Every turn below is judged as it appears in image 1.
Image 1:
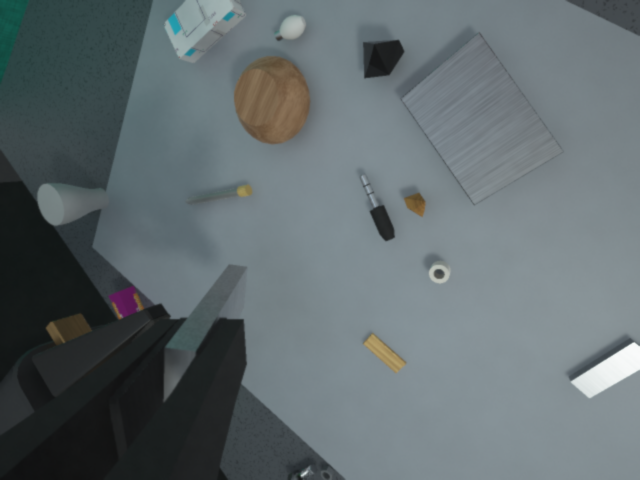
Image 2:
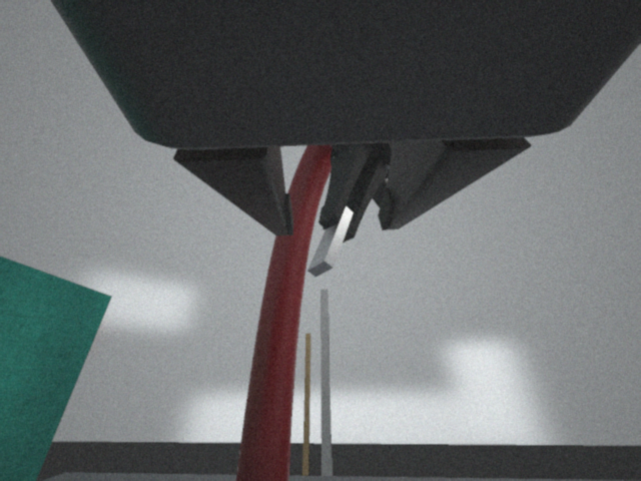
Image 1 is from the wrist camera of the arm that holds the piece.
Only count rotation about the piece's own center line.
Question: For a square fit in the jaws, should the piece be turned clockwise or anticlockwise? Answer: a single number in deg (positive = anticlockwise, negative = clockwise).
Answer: 9
